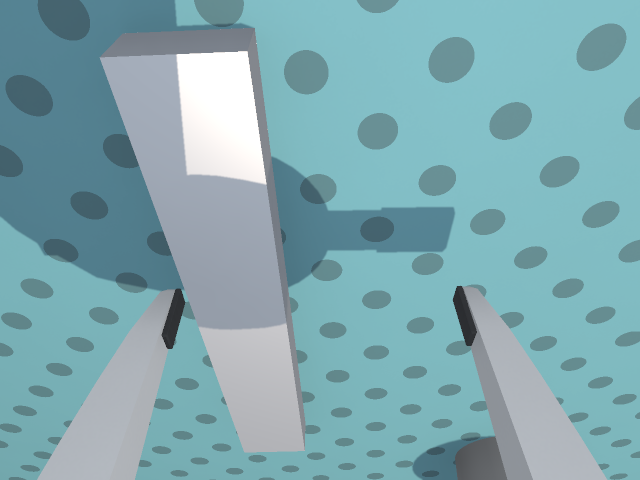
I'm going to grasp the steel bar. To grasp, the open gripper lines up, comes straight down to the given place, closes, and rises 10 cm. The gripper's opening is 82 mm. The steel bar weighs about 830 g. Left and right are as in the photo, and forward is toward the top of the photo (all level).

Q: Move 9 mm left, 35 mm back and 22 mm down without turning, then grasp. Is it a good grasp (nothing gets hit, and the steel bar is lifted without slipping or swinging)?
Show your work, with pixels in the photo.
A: Open fingertips: (192, 310) and (400, 308)
Their height above the table: 4 mm
Way in: clear.
The fingers overlap it by 12 mm from their tips.
Width at the pads: 32 mm
Once gripped, the pads press on it head-on.
Weight: about 830 g
Center of mass: (247, 319), 1 mm horizontally from the middle of where it's gripped
The pads can hold that.
Answer: Yes

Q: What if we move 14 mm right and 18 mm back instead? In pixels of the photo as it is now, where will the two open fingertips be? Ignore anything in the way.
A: (236, 330) and (485, 327)

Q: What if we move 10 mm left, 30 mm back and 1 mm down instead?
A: (172, 350) and (406, 348)

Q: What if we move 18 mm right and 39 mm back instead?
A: (256, 365) and (482, 362)
